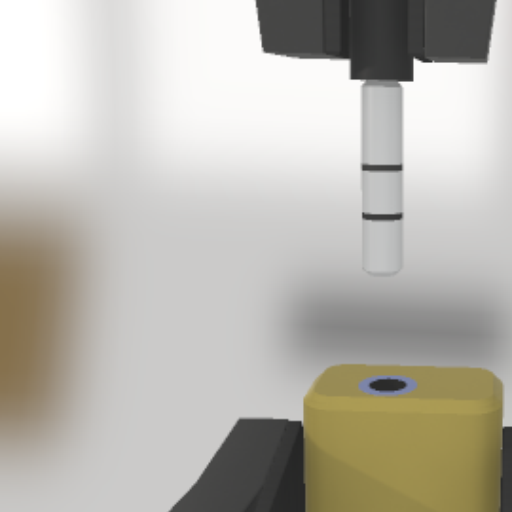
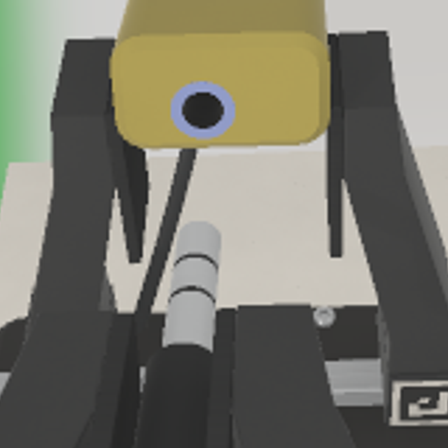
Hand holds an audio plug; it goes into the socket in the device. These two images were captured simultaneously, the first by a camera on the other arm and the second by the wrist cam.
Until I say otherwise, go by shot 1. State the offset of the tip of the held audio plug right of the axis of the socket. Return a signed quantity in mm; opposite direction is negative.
-1
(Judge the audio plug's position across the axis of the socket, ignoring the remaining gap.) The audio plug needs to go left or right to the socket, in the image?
Right
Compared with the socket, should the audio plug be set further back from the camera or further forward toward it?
Further back
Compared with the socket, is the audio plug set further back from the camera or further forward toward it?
Further forward
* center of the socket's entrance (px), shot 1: [387, 385]
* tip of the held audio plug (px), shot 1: [382, 273]
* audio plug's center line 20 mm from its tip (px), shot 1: [382, 146]
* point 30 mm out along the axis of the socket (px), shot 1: [388, 215]
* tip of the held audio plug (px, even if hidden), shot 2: [199, 235]
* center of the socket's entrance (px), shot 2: [202, 110]
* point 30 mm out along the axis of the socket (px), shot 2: [190, 214]
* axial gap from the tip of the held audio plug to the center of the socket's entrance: 22 mm
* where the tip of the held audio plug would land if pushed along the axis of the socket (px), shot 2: [207, 159]
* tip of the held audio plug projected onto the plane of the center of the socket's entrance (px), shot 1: [382, 404]
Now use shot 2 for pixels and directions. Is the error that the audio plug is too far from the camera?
Yes
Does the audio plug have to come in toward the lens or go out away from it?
in
